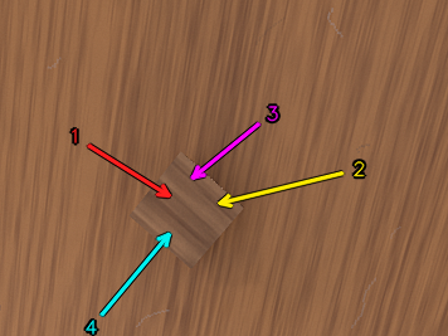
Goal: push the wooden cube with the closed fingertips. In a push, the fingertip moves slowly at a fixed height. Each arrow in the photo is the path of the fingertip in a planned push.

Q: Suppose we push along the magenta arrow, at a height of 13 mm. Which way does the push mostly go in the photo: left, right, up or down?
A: left

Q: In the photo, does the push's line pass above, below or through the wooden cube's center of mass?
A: Above it

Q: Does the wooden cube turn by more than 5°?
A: Yes
